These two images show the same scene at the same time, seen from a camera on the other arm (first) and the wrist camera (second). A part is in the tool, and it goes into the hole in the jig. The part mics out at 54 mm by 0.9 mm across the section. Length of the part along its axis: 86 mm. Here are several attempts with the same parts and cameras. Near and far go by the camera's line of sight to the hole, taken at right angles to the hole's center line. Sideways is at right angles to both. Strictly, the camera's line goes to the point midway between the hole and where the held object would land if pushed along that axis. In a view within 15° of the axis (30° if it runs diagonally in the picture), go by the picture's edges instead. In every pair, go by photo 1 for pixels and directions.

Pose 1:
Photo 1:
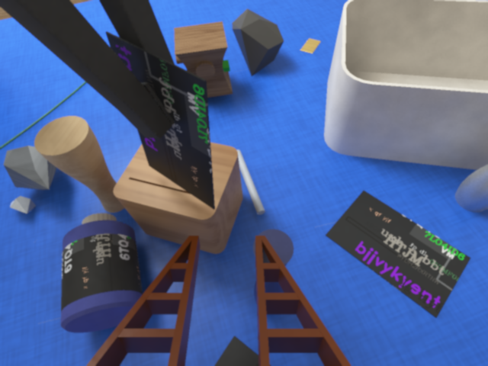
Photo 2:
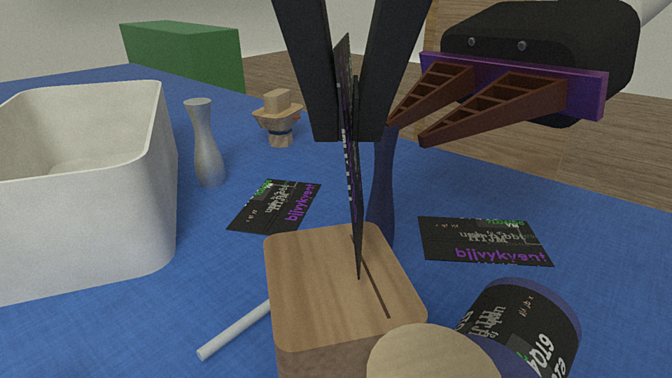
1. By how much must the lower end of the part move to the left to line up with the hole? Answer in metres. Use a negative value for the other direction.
0.0081

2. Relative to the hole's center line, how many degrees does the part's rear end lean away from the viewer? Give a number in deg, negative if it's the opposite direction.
0.8

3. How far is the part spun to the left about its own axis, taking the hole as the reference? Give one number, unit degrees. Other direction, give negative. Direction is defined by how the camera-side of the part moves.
18.9

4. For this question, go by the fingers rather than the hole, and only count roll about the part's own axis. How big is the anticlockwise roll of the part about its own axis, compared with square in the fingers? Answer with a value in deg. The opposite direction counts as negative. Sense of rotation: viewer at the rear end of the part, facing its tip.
-5.4

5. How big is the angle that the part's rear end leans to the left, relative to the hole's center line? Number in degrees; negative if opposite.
-6.7

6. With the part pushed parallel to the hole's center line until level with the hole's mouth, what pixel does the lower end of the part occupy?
(183, 192)

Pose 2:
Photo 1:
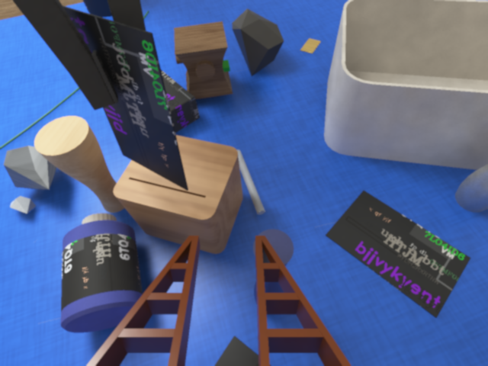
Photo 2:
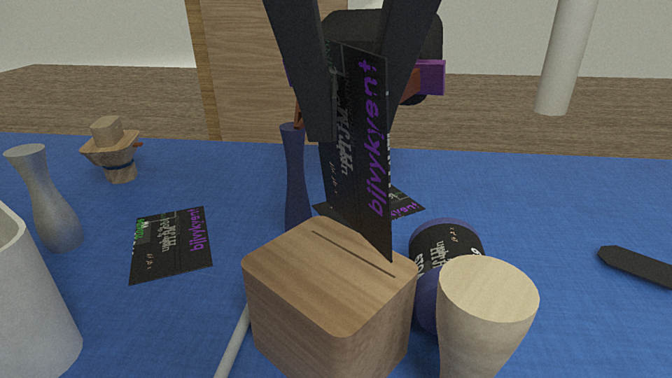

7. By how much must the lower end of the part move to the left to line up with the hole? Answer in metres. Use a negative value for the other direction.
-0.0023

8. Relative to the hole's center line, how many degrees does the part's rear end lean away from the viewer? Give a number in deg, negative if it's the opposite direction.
6.1

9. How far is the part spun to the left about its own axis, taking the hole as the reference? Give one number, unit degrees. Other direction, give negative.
16.3

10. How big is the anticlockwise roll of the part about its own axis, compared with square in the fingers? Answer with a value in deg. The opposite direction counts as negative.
31.9

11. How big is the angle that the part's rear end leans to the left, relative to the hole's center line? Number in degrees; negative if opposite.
-6.5

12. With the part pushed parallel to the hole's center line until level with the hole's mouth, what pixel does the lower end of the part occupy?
(161, 185)
